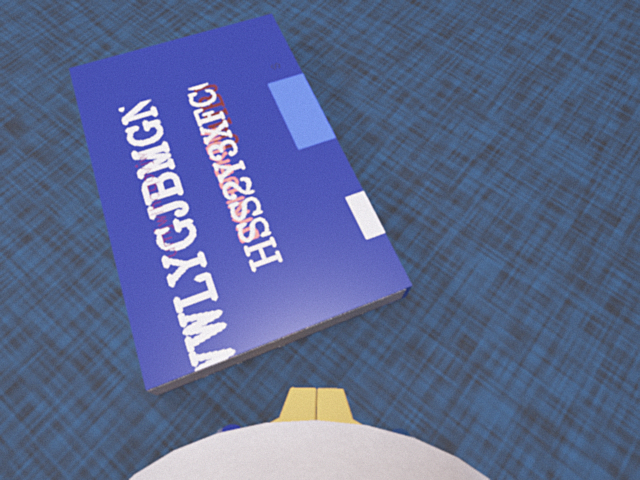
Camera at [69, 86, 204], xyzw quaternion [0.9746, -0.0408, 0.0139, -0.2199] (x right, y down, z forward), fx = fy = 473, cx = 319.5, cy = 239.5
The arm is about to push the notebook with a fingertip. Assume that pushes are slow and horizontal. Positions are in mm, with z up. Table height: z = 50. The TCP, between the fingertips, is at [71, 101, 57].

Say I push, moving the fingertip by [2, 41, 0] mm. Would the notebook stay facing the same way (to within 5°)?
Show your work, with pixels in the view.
The push goes from [316, 406] to [313, 276].
In the view, it goes mostly up.
The center of mass is at [224, 173].
The push's line passes right of the center of mass.
Pushing up, right of the center of mass, turns it counterclockwise.
Answer: No.

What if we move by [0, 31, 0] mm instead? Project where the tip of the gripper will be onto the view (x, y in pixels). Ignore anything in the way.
[308, 306]
